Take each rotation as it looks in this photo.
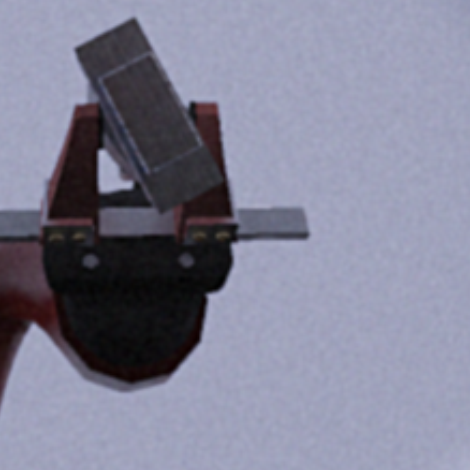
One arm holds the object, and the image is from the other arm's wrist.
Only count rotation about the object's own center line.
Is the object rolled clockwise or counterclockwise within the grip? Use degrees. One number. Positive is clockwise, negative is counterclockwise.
-27
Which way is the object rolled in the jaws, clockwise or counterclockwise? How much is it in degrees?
counterclockwise, 27°
